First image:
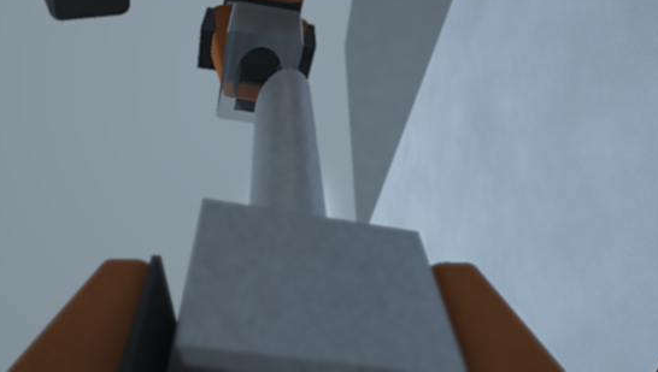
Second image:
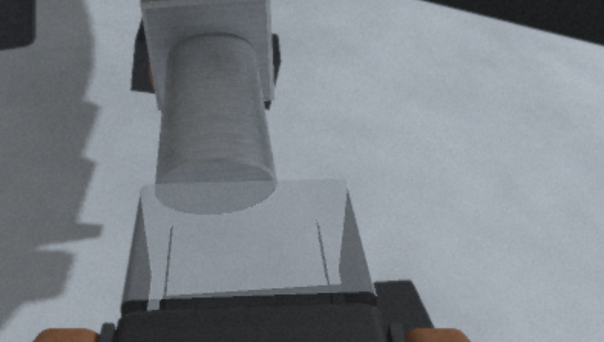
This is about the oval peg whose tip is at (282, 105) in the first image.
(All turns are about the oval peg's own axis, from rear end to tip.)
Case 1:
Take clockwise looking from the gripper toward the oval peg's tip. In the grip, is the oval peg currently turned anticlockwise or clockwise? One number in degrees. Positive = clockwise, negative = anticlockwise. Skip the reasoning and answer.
14
